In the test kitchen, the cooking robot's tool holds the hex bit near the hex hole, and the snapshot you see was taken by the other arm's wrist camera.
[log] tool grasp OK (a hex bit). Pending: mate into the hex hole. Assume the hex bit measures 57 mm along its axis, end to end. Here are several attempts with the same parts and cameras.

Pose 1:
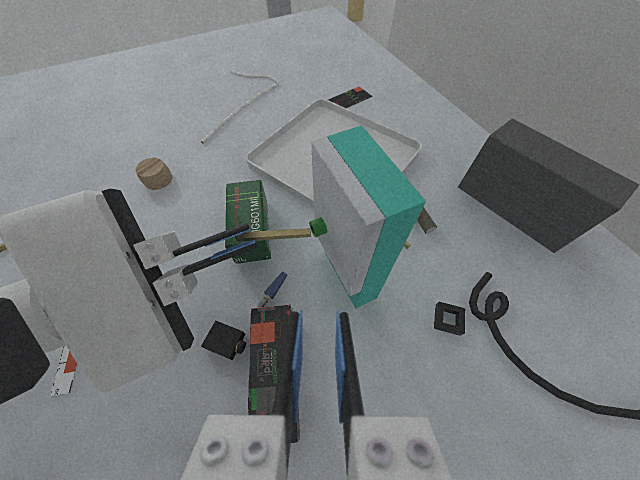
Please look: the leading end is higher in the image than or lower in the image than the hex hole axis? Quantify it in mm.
1.6 mm lower
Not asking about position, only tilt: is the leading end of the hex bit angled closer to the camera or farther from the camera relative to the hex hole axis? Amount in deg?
10 degrees closer
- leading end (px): (310, 232)
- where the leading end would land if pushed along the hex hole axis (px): (313, 231)

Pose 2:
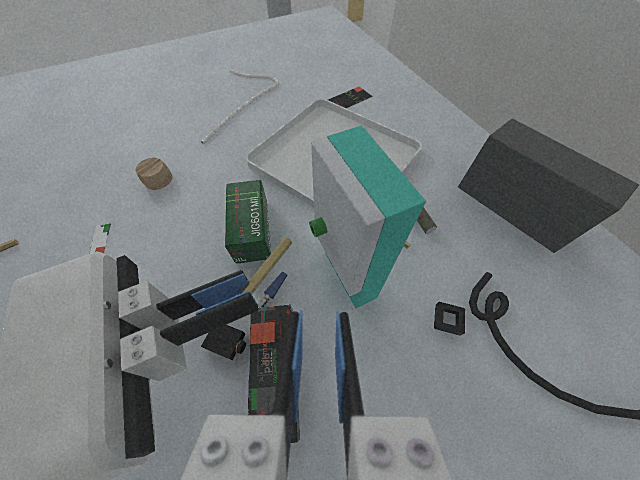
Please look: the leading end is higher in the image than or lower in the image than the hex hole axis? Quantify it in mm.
0.8 mm lower
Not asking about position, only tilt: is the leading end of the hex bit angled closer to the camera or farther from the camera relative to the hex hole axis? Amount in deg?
20 degrees farther
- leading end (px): (288, 240)
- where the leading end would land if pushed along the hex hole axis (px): (314, 229)

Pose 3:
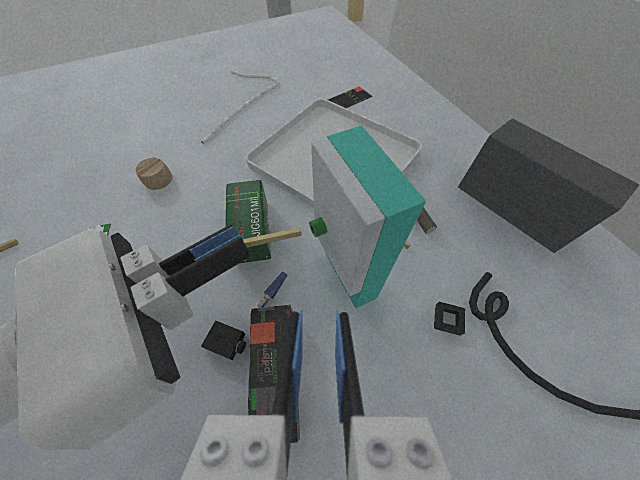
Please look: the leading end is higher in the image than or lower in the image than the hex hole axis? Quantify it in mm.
1.8 mm higher
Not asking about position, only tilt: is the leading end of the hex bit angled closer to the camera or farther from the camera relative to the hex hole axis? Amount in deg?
3 degrees farther
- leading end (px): (300, 231)
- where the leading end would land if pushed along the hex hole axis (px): (311, 227)

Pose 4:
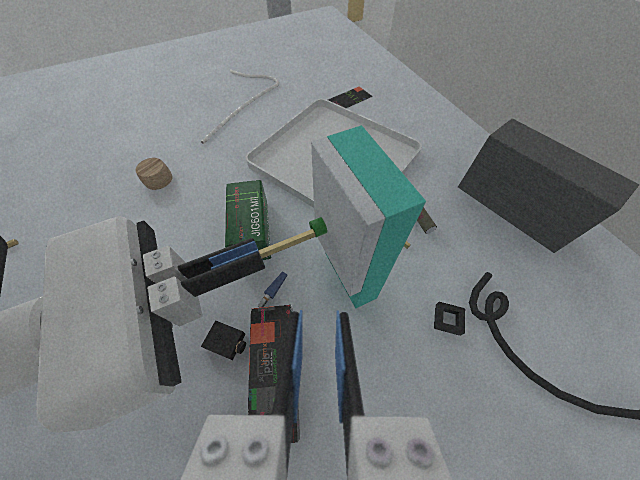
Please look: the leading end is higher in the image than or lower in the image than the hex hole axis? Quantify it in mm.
2.8 mm lower
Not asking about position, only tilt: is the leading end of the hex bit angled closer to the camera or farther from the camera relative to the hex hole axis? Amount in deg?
1 degree farther
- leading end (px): (314, 232)
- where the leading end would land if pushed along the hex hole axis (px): (314, 232)

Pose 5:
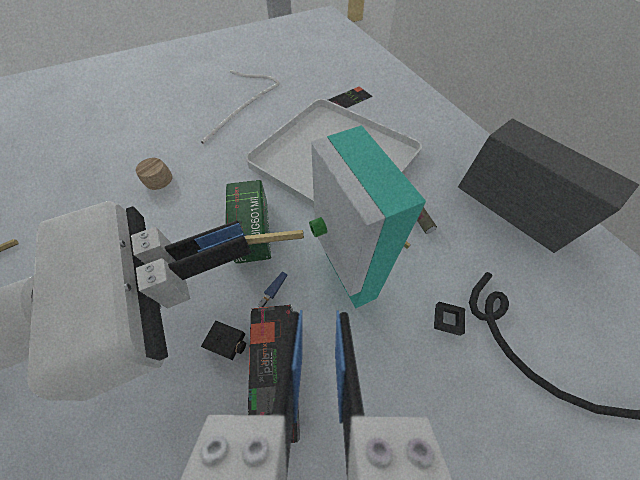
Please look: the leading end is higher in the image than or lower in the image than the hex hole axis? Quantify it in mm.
0.7 mm lower
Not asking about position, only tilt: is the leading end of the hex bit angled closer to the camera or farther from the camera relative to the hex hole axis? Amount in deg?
8 degrees closer
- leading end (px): (303, 234)
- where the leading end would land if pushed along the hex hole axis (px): (312, 230)

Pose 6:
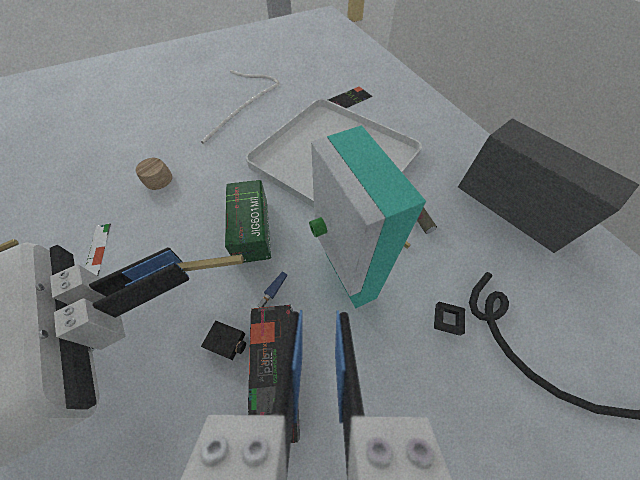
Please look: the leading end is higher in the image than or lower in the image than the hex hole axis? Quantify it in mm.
1.3 mm lower
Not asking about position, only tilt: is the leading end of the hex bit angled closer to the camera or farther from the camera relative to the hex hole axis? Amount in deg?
9 degrees closer
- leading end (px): (242, 259)
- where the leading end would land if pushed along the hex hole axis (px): (312, 231)

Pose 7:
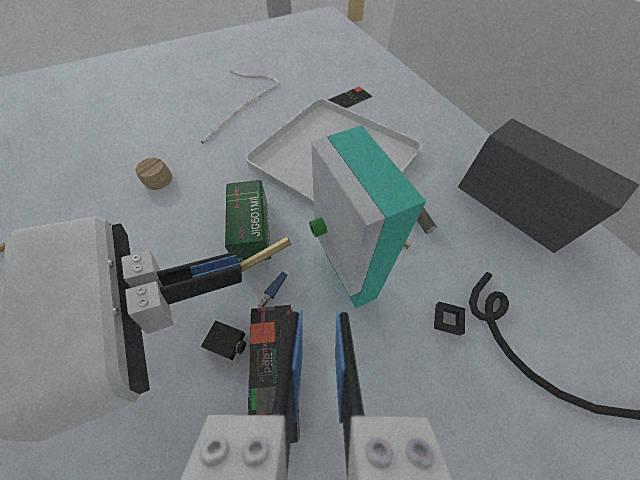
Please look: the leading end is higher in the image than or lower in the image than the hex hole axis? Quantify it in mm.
1.3 mm lower
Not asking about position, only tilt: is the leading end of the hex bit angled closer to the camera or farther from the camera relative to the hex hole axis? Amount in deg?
14 degrees closer
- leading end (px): (289, 240)
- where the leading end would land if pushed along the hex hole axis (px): (312, 231)

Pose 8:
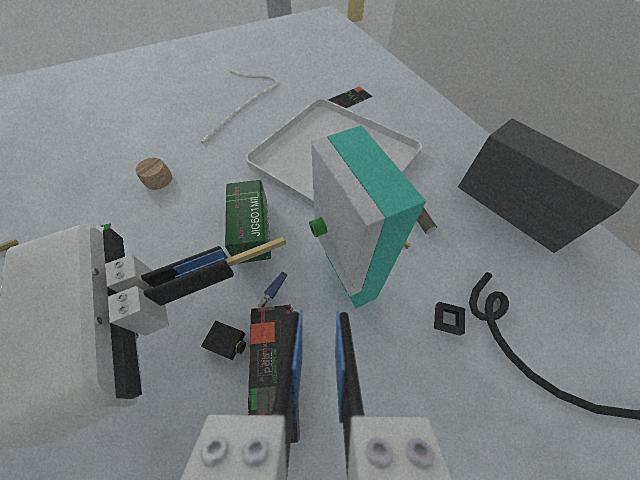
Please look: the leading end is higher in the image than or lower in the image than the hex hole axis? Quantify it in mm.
0.0 mm
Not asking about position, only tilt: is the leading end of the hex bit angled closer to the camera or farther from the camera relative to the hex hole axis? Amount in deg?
0 degrees
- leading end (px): (284, 240)
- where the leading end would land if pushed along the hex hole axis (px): (312, 229)
